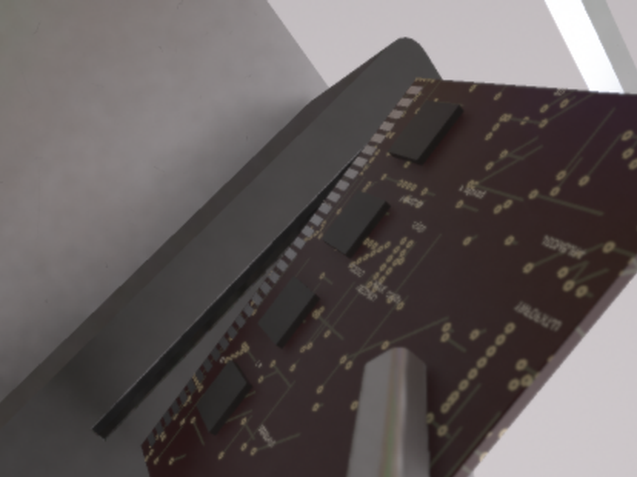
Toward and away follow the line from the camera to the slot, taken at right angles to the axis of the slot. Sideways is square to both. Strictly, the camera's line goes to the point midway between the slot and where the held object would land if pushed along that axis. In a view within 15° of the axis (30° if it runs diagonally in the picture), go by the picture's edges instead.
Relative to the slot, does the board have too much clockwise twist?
No.
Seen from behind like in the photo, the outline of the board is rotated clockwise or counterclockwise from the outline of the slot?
counterclockwise
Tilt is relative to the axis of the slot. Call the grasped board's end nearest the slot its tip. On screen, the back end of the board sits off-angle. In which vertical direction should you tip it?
Up
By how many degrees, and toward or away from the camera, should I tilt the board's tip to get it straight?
10 degrees, toward the camera.
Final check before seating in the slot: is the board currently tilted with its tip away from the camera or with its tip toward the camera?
It is tilted with its tip 10° away from the camera.
